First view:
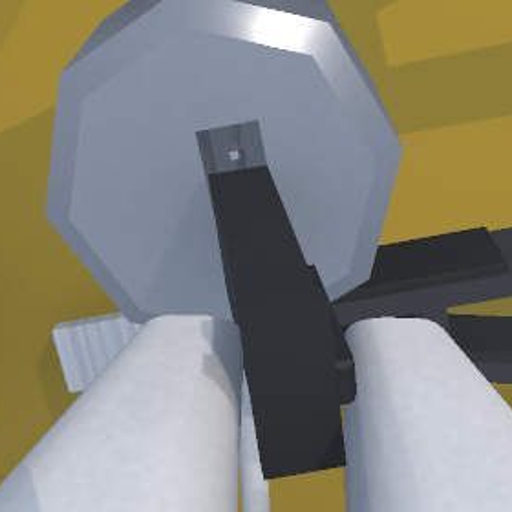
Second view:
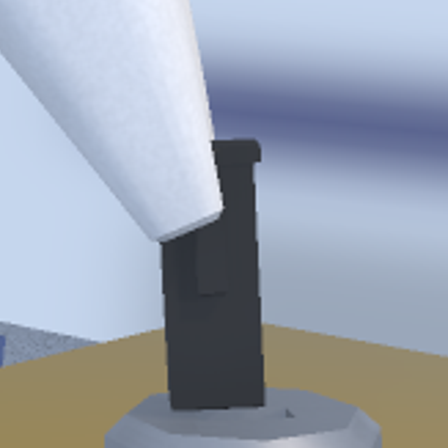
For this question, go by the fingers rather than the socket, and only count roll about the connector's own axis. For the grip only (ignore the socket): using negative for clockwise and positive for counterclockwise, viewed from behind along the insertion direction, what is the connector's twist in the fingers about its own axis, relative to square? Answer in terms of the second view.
7°
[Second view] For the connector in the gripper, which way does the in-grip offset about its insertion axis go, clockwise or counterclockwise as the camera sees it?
counterclockwise
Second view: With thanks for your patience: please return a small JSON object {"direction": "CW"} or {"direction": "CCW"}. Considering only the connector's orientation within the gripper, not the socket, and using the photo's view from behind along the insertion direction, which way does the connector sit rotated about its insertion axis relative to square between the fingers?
{"direction": "CCW"}
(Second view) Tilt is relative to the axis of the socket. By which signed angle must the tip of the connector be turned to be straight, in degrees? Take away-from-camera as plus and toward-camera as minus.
-6°
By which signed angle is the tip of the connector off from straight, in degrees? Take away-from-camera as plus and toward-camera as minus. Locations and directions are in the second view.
+6°
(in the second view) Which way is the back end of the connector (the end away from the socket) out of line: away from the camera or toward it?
Toward it
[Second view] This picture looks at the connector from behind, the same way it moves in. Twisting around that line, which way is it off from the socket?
Clockwise.
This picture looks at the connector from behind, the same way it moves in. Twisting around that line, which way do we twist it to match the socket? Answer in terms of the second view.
Counterclockwise.
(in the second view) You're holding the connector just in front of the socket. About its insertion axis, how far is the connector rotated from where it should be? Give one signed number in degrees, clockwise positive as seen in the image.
+4°
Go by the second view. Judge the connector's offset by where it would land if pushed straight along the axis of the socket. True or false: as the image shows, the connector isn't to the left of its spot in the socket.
False
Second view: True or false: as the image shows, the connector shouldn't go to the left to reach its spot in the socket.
True
